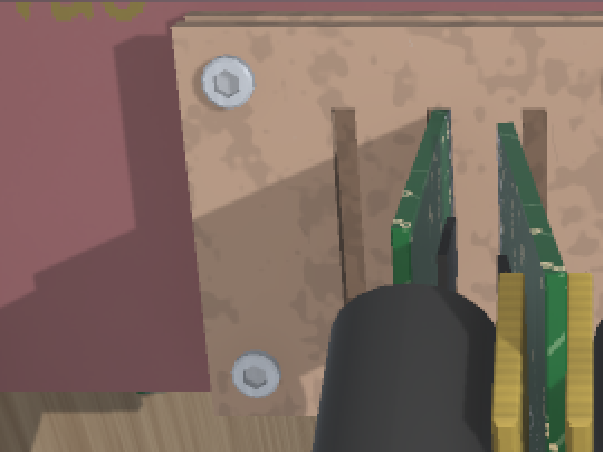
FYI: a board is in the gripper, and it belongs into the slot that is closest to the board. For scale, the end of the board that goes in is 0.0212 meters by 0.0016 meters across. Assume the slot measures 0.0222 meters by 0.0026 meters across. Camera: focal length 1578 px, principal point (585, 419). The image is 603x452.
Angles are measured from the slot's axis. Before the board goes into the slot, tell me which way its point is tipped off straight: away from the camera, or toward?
Away
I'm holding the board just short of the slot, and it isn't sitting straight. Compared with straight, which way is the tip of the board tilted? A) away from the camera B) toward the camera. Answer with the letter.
A
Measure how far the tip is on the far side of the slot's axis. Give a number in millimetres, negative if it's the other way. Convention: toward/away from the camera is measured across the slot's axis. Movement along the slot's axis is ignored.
-3
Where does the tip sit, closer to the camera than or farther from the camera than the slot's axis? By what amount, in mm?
3 mm closer
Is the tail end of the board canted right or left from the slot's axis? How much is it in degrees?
7° right
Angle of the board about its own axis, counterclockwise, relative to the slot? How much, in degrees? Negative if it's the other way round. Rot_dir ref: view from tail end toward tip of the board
0
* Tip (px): (507, 228)
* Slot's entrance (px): (535, 210)
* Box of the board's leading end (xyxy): [496, 121, 517, 329]
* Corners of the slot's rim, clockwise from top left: (521, 109), (546, 109), (548, 306), (525, 306)
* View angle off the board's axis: 18°
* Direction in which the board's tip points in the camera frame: [-0.13, -0.41, 0.90]
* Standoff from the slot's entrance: 16 mm
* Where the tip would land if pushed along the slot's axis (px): (513, 182)
